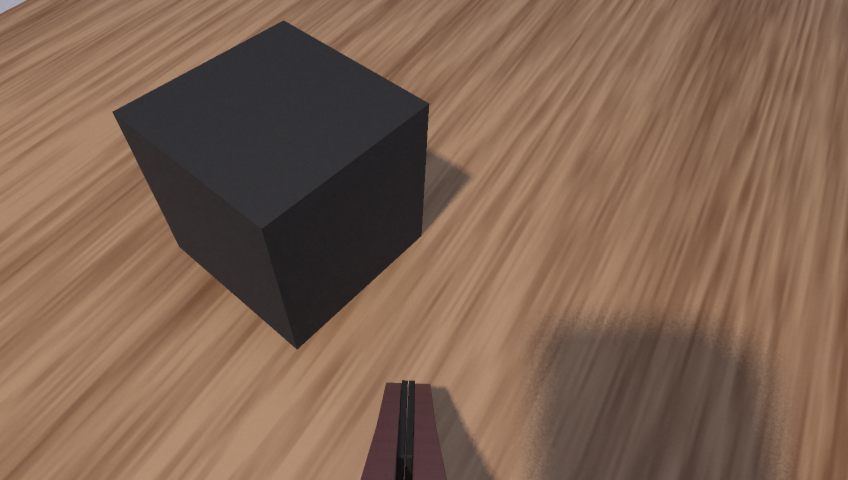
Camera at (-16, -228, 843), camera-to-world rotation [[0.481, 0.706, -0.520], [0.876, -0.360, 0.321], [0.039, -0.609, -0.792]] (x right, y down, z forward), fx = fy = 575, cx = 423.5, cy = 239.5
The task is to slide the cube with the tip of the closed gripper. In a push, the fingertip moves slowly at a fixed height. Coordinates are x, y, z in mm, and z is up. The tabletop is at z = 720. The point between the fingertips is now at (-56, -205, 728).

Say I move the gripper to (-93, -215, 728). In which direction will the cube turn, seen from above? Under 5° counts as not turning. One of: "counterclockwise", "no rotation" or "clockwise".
clockwise

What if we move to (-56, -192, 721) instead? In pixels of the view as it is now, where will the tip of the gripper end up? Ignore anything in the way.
(457, 388)
